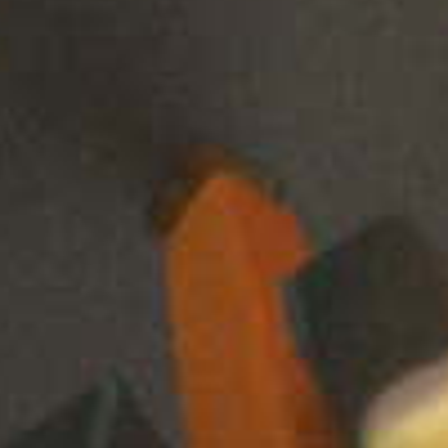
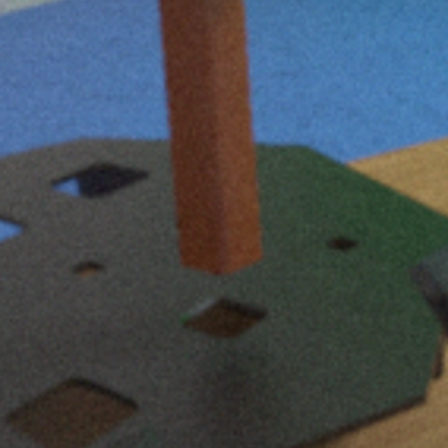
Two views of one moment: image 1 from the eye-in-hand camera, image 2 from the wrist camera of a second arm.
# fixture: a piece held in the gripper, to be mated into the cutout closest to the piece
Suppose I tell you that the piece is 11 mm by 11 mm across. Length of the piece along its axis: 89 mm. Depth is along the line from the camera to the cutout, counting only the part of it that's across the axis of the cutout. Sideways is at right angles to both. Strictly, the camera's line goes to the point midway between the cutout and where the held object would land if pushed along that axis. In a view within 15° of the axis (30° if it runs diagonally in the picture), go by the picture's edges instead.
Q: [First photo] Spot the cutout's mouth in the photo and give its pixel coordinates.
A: (215, 209)

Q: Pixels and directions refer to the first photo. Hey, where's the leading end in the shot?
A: (230, 236)

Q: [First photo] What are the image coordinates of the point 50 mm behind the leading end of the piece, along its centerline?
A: (279, 438)

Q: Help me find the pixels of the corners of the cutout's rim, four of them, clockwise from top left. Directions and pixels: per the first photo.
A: (200, 136), (290, 192), (230, 281), (140, 227)

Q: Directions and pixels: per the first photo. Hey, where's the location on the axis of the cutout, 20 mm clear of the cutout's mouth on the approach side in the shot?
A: (248, 263)

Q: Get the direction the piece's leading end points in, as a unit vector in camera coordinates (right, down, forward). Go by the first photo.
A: [-0.07, -0.27, 0.96]

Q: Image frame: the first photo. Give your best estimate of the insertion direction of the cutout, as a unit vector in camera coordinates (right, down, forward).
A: [-0.17, -0.25, 0.95]

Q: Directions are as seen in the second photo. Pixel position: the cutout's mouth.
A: (224, 317)

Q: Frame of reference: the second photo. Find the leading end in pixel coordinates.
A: (221, 260)

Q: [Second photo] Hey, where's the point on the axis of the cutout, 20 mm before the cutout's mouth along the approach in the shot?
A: (216, 213)

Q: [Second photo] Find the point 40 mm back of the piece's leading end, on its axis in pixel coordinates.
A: (203, 28)

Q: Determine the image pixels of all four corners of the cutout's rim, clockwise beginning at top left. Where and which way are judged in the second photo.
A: (176, 322), (221, 295), (272, 312), (228, 341)

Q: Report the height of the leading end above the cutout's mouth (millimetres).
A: 11.0 mm

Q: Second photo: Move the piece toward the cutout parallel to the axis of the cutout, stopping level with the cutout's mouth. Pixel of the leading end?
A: (225, 316)

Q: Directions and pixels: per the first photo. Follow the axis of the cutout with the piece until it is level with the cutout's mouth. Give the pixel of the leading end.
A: (213, 208)

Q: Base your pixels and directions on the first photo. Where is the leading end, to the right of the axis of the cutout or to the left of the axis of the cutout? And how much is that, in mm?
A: left, 0.1 mm

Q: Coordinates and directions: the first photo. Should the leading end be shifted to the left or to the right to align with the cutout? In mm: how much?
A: right, 0.1 mm

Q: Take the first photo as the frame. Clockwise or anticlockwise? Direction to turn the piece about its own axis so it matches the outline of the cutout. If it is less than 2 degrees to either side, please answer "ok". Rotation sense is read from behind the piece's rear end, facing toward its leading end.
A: ok
